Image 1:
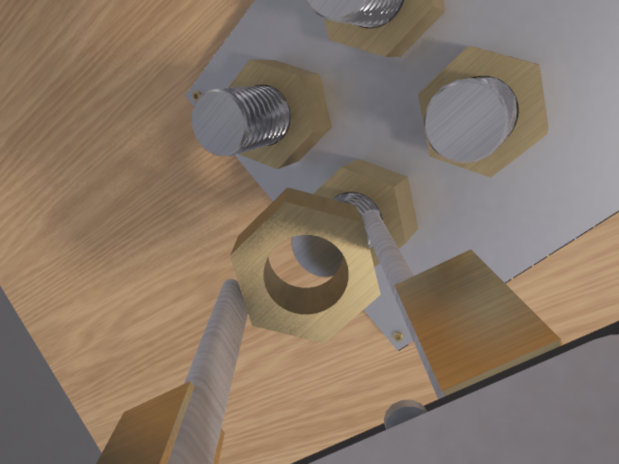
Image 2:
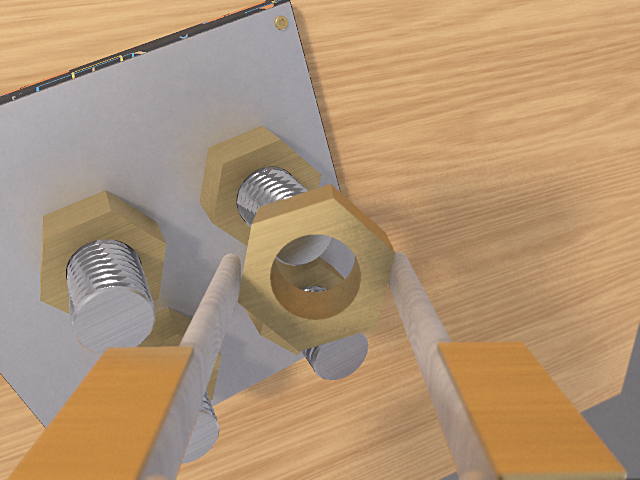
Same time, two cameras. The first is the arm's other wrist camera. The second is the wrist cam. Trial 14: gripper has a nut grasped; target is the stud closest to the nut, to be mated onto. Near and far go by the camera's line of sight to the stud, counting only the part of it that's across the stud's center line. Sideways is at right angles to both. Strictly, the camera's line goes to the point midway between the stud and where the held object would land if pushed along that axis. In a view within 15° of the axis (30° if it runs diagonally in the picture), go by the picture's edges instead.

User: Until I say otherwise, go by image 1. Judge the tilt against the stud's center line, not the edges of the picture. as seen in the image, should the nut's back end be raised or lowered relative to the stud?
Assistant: it should be raised.
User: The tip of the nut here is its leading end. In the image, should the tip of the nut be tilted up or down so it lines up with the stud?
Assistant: down
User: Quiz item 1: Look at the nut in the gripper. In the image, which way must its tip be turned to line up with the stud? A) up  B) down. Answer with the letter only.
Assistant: B
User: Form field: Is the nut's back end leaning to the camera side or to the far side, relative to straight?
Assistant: The back end leans 21° to the camera side.
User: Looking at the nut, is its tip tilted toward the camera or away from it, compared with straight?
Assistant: away
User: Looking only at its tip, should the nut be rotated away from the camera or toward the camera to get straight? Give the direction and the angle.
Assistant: Toward the camera, 21°
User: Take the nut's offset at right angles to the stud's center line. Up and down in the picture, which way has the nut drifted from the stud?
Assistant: Up
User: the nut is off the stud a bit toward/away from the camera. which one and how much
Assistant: toward, 1 mm
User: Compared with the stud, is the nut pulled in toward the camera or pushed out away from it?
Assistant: Pulled in
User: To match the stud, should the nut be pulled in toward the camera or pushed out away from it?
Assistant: Pushed out
